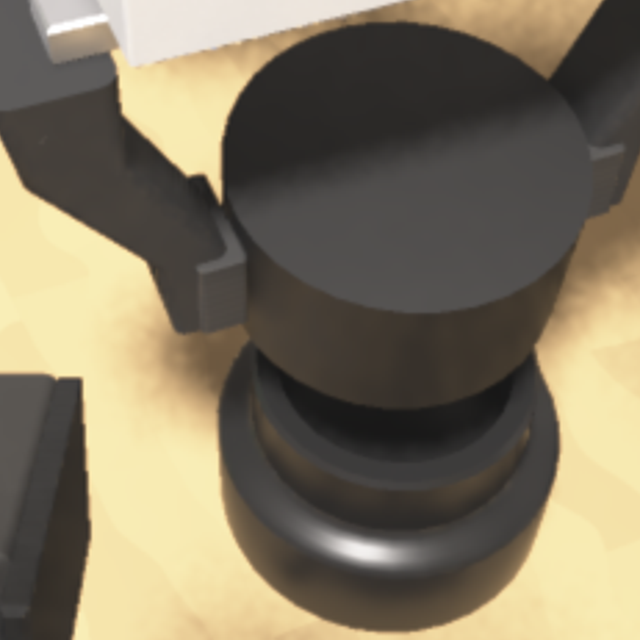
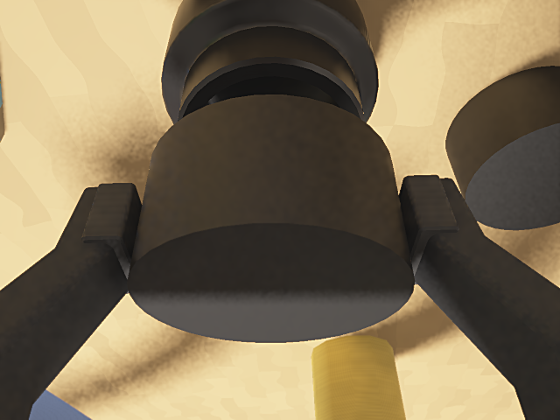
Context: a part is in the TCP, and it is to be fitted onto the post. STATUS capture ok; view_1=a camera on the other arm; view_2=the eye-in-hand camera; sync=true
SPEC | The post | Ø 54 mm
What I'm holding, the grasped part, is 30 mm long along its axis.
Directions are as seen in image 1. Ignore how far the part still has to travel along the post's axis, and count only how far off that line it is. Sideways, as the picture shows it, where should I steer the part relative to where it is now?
Further right
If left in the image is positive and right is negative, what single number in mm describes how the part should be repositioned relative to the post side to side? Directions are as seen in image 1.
-3 mm
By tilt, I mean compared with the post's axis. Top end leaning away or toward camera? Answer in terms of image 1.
toward
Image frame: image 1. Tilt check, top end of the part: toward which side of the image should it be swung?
Left
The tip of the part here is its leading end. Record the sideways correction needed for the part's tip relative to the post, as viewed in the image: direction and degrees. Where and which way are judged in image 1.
Right, 2°
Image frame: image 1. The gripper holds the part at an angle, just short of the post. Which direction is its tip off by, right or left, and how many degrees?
Left, 2 degrees
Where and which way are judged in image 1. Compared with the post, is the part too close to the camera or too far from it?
Too far
